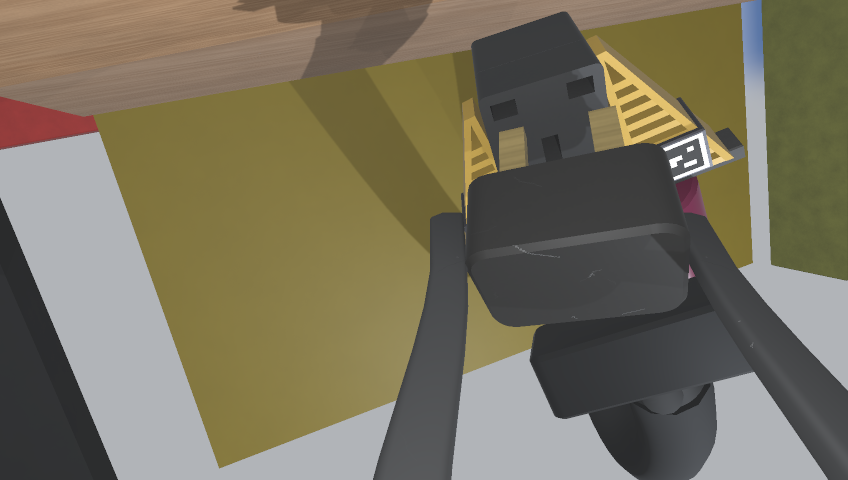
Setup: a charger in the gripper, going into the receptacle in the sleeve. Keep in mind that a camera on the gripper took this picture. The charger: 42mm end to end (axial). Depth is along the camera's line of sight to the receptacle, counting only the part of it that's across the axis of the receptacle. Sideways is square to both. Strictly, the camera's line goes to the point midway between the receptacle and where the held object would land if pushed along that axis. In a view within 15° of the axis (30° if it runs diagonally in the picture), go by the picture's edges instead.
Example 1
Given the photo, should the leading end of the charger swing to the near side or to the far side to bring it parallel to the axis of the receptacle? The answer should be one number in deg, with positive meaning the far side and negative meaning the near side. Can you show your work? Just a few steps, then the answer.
Leading end at [562, 150]
30 mm back along its center line: [573, 242]
If it were straight, that would be at [587, 220]
The difference has a component of 19.3 px to the far side
At about 3.38 px/mm, that's 19.3 / 3.38 = 5.7 mm
Its rear end leans asin(5.7 / 30) = 11° that way, so its leading end points to the near side
Final answer: 11
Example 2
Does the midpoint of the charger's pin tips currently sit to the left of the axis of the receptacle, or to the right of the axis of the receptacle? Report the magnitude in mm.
Right, 1.6 mm
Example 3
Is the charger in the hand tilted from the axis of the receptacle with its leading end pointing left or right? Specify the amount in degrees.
Right, 9°
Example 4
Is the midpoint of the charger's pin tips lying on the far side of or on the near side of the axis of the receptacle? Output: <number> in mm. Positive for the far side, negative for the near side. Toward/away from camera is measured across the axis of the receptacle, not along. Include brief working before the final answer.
Leading end at [562, 150], receptacle at [547, 127]
Gap along the axis ≈ 19.9 mm
Pushed straight in, it lands at [549, 116]
Its miss has a component of 9.4 px to the near side
Scale that way ≈ 2.99 px/mm
Offset = 9.4 / 2.99 = 3.1 mm
Final answer: -3.1
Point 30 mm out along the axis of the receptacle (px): [566, 183]
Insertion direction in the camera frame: [0.02, -0.64, 0.76]
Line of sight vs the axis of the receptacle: 29°
